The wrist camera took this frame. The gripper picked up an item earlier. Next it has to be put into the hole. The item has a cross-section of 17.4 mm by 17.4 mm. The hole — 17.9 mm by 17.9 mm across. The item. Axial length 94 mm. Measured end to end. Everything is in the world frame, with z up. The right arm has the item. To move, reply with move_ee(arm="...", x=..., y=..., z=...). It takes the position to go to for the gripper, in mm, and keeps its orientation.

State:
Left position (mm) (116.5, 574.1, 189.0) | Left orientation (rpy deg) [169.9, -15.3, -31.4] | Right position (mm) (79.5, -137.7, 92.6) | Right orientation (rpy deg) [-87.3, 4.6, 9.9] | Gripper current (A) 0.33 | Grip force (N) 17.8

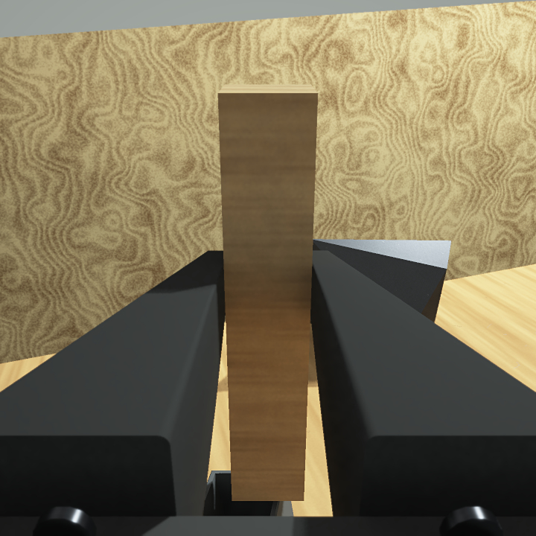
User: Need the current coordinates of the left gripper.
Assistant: (116.5, 574.1, 189.0)
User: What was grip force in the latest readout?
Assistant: 17.8 N
